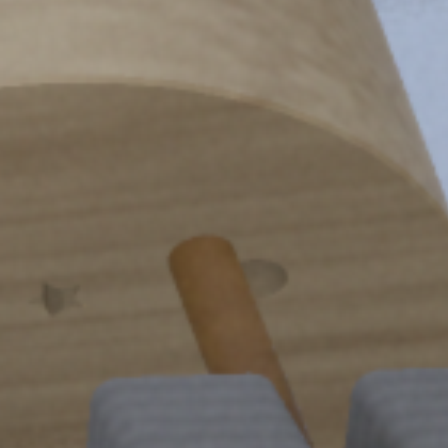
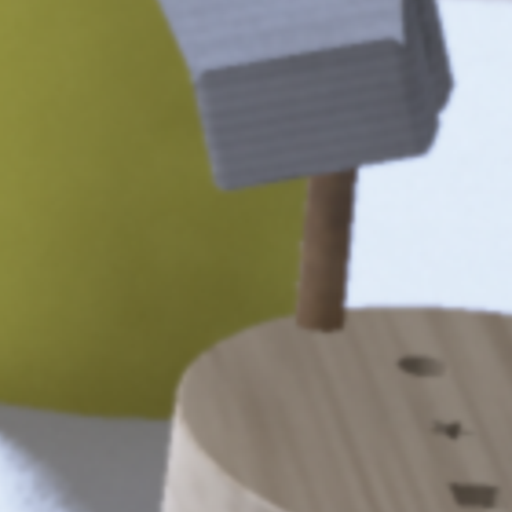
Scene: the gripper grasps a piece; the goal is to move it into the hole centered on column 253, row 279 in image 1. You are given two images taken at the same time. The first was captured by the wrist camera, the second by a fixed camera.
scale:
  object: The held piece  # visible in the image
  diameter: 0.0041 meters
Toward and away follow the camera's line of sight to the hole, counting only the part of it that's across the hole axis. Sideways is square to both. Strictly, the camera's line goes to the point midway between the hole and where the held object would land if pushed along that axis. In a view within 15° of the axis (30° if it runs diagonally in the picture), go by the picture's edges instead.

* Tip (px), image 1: (200, 256)
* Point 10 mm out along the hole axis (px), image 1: (290, 419)
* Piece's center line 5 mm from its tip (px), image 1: (227, 326)
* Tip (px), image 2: (319, 324)
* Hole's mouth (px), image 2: (423, 366)
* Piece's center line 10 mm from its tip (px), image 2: (330, 211)
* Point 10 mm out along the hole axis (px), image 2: (438, 259)
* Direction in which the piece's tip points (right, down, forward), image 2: [-0.07, 0.98, 0.19]
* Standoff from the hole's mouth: 0.0048 m
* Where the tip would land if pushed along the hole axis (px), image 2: (312, 376)
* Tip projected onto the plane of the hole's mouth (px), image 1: (185, 192)
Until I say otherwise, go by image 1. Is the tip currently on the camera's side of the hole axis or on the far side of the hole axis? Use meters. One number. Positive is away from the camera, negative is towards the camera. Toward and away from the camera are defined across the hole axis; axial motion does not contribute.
-0.0104
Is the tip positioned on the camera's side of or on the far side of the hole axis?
Camera's side
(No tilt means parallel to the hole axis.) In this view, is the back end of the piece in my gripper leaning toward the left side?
No
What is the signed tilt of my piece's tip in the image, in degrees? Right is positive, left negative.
-6°
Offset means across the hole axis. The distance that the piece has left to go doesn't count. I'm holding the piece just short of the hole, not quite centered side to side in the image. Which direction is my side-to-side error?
Leftward.
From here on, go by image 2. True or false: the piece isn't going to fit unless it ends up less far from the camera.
False
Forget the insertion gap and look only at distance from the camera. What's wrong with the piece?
Too close to the camera.
